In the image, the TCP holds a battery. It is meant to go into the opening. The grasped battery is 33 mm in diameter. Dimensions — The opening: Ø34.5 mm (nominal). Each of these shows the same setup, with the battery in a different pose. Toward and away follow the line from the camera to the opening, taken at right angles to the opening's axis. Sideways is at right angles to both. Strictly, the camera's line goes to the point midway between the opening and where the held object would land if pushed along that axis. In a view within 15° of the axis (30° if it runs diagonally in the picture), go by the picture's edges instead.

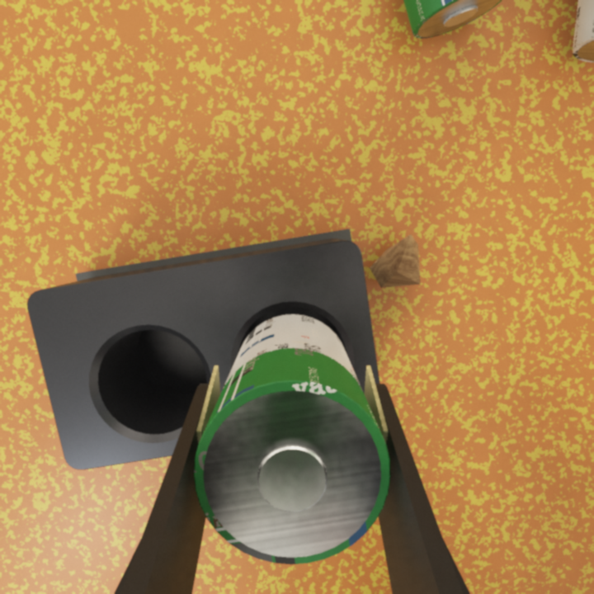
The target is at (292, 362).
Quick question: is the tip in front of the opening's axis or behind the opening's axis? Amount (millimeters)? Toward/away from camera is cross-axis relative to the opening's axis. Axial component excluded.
0.0 mm
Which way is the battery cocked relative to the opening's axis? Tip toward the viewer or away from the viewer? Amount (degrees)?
0°
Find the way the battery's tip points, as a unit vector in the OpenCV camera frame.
[-0.01, -0.14, 0.99]

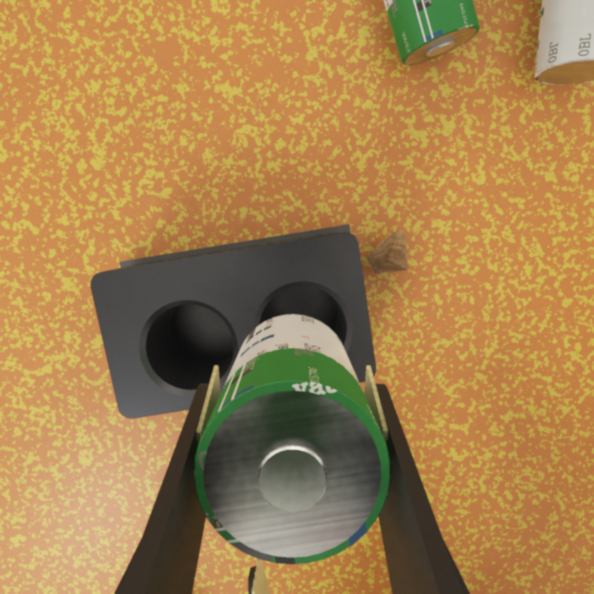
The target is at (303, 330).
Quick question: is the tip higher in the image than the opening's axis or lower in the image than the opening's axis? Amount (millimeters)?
2.3 mm lower
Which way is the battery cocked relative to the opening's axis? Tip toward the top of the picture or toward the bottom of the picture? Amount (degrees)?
0°
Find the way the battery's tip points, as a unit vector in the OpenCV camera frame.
[-0.01, -0.14, 0.99]

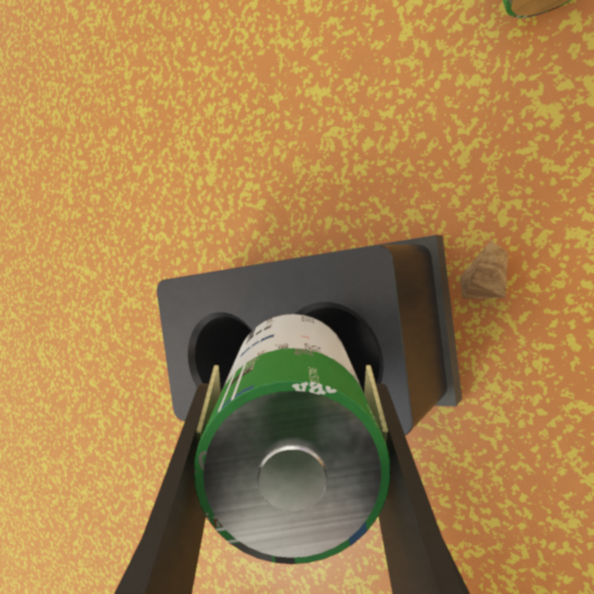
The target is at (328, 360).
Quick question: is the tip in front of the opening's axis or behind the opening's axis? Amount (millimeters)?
1.4 mm behind
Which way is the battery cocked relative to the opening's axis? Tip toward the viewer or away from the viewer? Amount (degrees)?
29° away
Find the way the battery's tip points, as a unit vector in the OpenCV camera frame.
[-0.01, -0.14, 0.99]

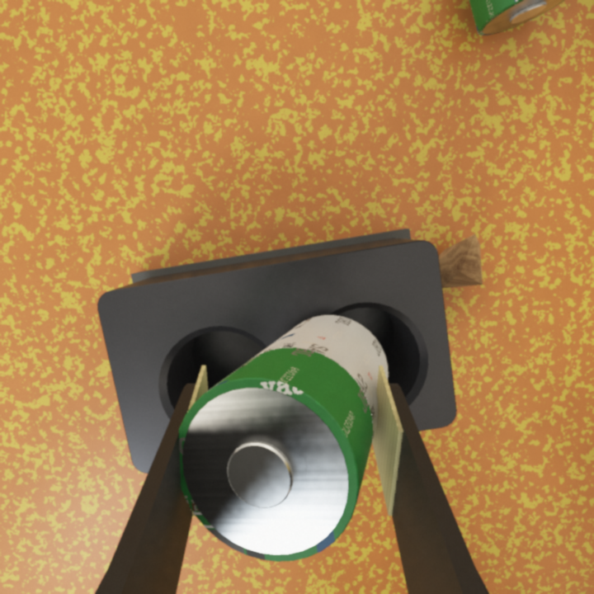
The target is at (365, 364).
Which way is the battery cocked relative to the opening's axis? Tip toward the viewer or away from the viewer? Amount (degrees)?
6° away
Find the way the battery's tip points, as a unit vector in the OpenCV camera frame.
[0.27, -0.13, 0.95]

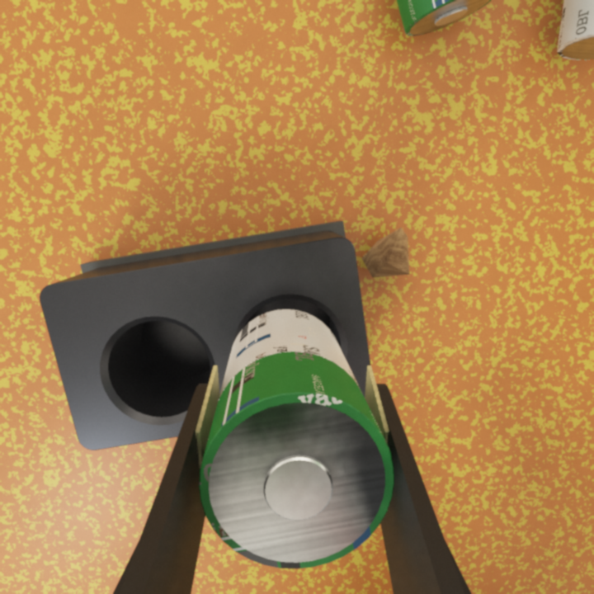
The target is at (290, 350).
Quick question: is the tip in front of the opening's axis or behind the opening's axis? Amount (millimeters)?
1.9 mm in front
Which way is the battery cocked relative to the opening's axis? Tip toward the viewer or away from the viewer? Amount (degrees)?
0°
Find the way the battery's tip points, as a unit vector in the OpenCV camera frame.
[-0.06, -0.20, 0.98]

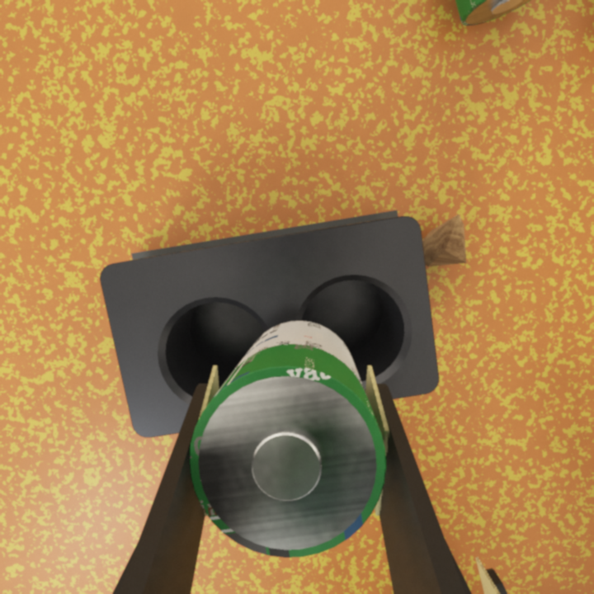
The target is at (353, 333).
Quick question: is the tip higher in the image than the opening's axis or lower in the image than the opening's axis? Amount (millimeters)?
9.6 mm lower
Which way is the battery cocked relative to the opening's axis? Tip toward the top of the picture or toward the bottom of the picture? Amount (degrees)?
4° down
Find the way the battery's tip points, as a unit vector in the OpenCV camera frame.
[0.04, -0.07, 1.00]

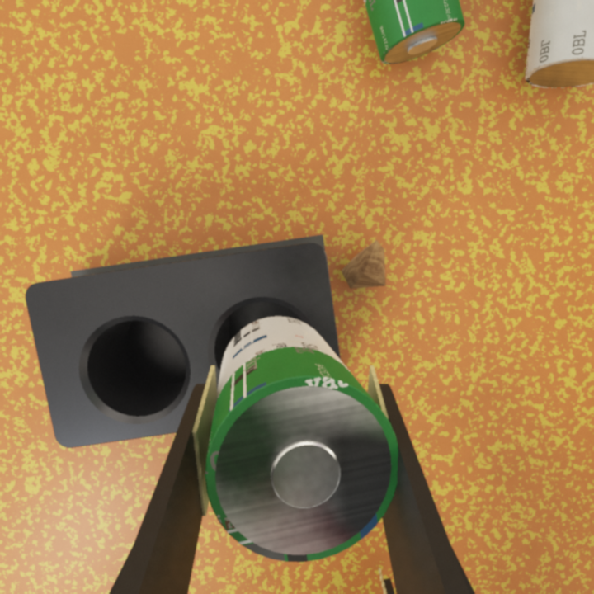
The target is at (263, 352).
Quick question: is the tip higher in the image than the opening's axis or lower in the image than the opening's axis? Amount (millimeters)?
0.3 mm lower
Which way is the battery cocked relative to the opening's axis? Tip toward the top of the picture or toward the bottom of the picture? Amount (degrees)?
0°
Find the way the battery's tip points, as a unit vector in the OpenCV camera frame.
[-0.12, -0.12, 0.99]

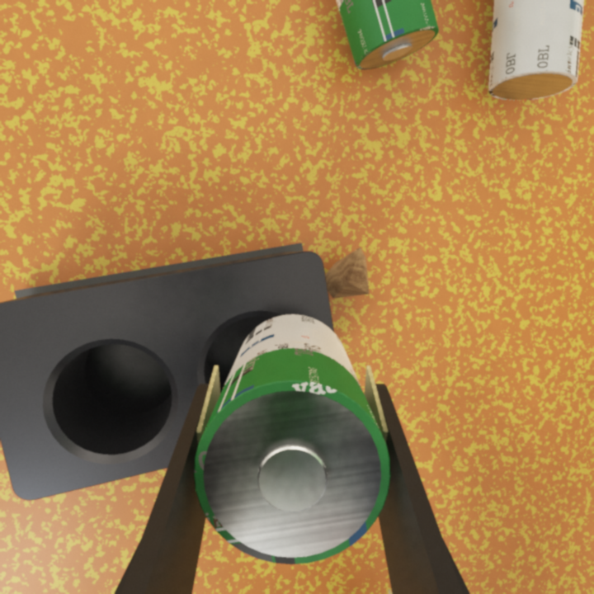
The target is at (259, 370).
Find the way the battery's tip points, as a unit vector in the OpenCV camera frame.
[-0.01, -0.14, 0.99]
